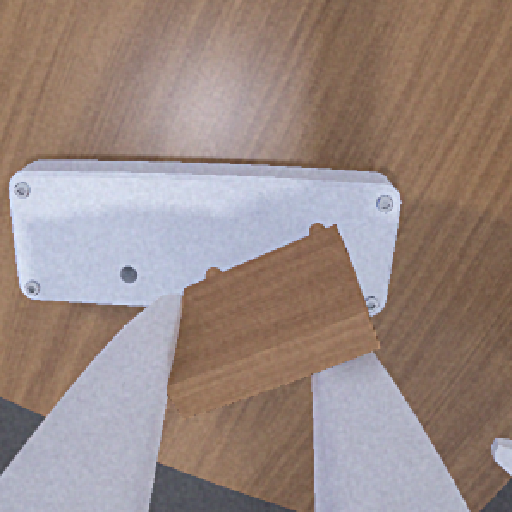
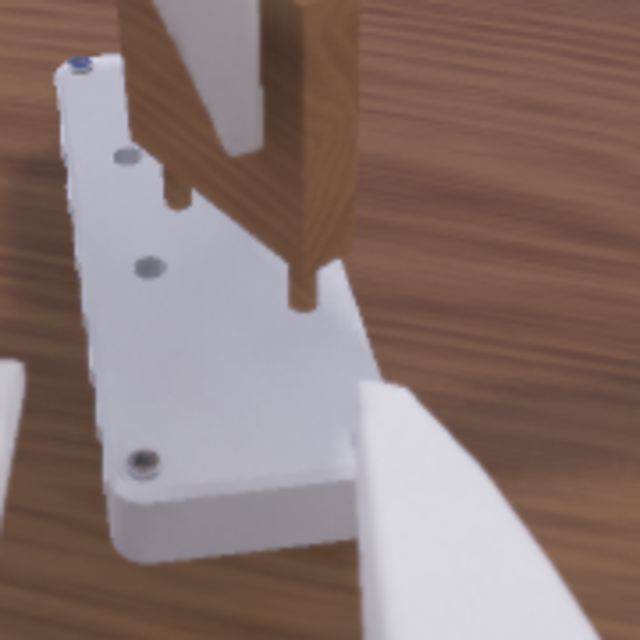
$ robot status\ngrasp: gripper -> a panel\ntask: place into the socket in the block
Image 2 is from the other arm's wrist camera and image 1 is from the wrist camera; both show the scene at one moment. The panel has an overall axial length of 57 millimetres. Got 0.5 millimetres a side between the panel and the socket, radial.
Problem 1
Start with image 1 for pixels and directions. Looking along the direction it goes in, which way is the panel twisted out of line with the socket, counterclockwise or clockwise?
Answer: It's twisted 28° counterclockwise out of line.
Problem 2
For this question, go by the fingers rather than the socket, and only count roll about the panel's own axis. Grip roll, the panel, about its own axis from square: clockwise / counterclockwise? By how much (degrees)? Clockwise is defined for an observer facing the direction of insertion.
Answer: Counterclockwise, 28 degrees
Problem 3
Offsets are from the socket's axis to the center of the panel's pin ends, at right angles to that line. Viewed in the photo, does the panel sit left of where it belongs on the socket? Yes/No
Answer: No
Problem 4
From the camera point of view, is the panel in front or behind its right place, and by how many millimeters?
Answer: In front, 16 mm
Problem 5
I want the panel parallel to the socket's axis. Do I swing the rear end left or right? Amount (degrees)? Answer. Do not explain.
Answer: 0 degrees
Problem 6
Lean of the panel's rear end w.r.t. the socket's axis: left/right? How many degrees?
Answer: 0 degrees
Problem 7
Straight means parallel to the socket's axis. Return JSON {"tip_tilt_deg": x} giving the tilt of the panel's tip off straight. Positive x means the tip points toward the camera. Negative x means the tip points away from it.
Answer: {"tip_tilt_deg": 2}
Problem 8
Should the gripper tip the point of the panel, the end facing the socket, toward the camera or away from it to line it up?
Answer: Away from it
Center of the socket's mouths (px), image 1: (180, 277)
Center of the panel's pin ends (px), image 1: (264, 251)
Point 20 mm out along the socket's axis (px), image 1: (172, 307)
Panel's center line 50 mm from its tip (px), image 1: (269, 350)
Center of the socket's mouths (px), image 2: (138, 209)
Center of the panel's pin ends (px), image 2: (238, 252)
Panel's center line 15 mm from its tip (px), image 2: (235, 178)
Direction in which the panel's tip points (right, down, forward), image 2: [0.10, 0.73, 0.67]
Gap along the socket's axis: 9 mm
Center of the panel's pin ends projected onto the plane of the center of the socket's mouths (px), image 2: (237, 294)
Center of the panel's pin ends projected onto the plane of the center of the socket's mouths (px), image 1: (264, 240)
